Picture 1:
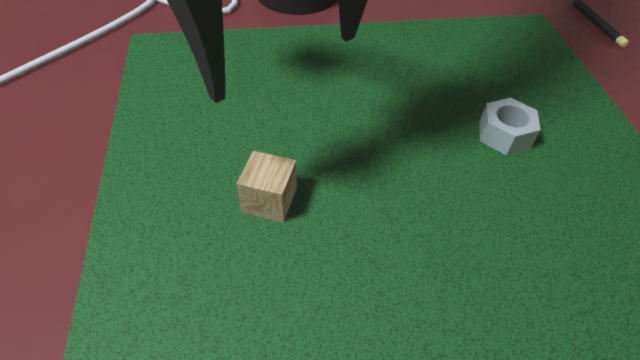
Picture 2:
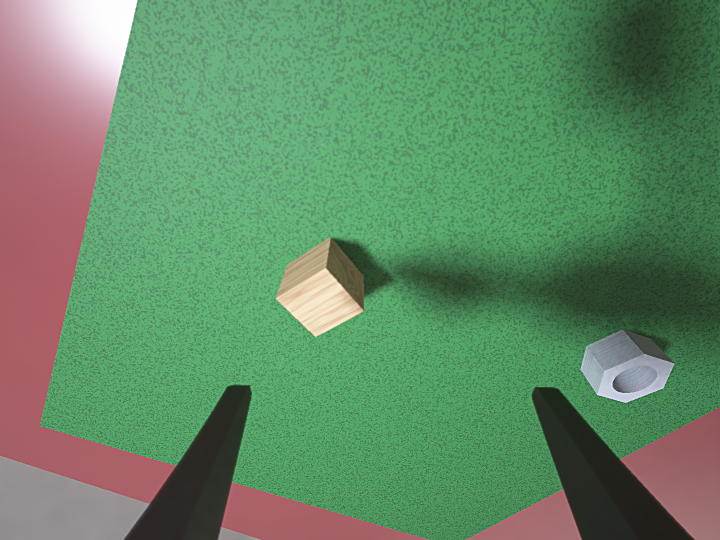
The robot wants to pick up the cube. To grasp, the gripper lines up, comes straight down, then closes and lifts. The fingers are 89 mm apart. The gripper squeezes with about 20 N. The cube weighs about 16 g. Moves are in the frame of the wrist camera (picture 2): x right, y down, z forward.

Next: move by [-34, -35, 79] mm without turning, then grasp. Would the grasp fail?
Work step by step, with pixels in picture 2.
Open fingertips: [232, 274] and [397, 276]
Their height above the table: 5 mm
Way in: clear.
The fingers overlap it by 25 mm from their tips.
Width at the pads: 41 mm
Once gripped, the pads press on it head-on.
Weight: about 16 g
Center of mass: [323, 286], 1 mm horizontally from the middle of where it's gripped
The pads can hold that.
Answer: No.

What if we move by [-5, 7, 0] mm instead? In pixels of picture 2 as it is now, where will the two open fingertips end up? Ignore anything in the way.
[236, 411] and [518, 414]

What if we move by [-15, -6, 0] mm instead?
[204, 371] and [486, 373]

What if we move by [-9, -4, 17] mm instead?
[239, 363] and [484, 365]

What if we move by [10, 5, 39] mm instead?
[302, 370] and [512, 372]

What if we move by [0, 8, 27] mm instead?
[272, 386] and [499, 388]

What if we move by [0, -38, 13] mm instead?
[262, 268] and [514, 270]

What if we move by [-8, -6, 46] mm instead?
[264, 340] and [464, 341]

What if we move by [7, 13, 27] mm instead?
[290, 397] and [517, 399]
